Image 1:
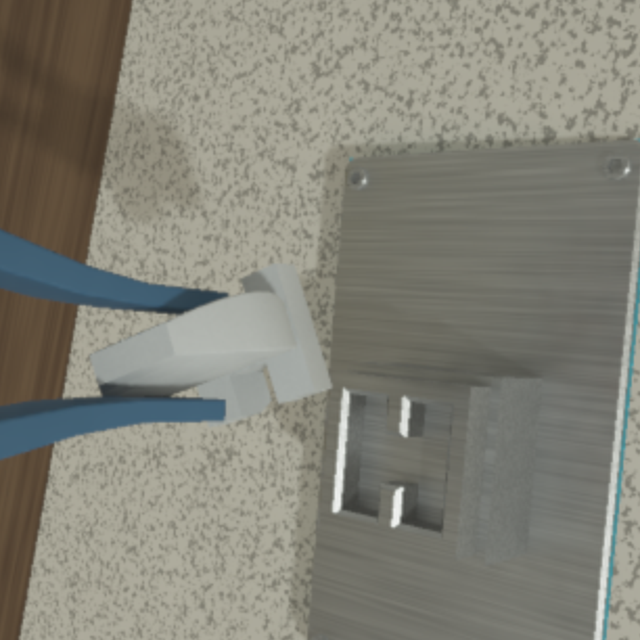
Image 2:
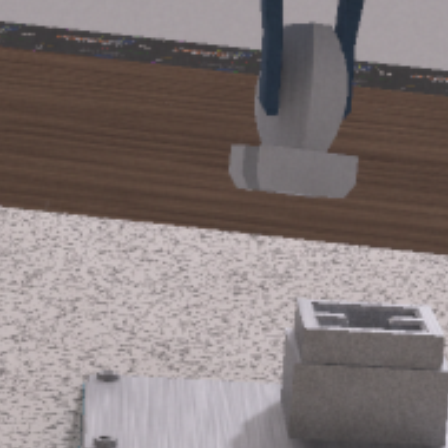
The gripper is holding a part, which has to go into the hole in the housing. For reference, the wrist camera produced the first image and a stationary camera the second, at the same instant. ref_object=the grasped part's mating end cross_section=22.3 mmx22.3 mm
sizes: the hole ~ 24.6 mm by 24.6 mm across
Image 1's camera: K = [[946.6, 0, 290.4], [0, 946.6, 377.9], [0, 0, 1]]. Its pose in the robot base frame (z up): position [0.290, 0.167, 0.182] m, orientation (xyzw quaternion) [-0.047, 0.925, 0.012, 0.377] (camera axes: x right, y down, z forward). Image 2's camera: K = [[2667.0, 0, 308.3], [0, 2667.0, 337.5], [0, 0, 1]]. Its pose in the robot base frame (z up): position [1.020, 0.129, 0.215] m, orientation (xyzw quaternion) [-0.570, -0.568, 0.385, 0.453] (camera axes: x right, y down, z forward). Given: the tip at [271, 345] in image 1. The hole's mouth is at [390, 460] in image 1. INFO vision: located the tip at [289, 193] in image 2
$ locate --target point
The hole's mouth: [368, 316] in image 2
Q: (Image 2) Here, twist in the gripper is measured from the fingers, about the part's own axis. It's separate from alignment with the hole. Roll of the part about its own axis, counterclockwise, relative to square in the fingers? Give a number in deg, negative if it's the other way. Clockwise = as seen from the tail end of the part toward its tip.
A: 19
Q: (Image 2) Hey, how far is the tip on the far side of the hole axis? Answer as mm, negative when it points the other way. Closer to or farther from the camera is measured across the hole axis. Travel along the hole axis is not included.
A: -9
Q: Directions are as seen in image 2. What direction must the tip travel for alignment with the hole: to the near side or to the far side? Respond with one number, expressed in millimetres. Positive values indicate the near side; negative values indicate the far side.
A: -9
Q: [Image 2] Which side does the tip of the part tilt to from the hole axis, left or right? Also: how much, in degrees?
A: Left, 2 deg
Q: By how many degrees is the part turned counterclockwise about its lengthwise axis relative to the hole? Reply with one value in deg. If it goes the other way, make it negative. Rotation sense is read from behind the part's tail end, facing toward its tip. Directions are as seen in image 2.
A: 23
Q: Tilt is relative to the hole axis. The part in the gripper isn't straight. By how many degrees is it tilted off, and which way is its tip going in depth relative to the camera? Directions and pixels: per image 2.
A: 11°, tip toward the camera
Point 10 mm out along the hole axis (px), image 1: [361, 463]
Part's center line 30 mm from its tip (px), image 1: [171, 352]
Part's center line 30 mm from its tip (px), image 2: [303, 66]
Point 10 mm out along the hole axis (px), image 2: [372, 276]
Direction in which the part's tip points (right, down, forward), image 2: [-0.11, 0.99, 0.03]
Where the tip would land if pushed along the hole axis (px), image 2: [281, 318]
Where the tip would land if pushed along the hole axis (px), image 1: [368, 350]
